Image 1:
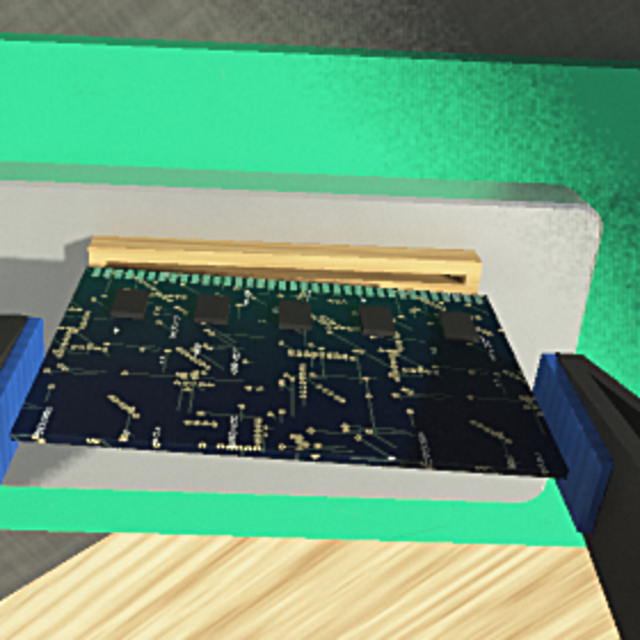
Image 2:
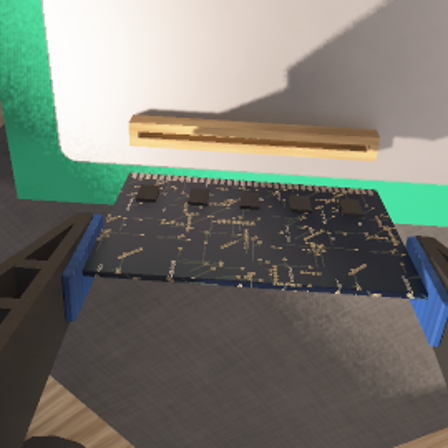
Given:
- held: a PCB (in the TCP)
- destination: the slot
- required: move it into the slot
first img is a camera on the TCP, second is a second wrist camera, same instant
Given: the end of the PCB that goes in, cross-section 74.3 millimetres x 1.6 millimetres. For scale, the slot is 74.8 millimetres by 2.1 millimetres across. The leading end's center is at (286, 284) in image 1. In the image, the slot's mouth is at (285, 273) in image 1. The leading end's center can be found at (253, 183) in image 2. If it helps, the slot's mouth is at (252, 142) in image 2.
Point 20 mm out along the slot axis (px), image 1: (289, 315)
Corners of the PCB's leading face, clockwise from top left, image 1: (94, 266), (478, 293), (476, 301), (95, 274)
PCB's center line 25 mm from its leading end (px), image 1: (287, 353)
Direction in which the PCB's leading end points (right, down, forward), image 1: [0.02, -0.45, 0.89]
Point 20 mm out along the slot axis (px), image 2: (251, 169)
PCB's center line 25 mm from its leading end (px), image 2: (254, 224)
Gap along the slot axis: 18.1 mm
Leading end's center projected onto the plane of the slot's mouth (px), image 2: (254, 157)
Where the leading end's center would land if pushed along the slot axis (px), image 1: (282, 248)
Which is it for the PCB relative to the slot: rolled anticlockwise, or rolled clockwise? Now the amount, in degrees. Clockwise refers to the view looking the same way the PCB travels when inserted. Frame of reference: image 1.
Clockwise, 1°
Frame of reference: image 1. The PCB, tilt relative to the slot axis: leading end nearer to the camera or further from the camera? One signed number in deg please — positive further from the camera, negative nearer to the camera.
-2
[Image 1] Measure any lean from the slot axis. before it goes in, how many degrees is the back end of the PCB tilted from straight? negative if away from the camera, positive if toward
-2°
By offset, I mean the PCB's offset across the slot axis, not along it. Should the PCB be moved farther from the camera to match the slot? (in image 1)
Yes
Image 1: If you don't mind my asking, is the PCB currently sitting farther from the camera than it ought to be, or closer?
closer
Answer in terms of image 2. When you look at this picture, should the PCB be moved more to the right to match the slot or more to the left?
left
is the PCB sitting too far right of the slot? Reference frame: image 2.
yes
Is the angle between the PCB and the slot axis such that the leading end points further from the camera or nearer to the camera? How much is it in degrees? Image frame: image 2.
Further, 3°
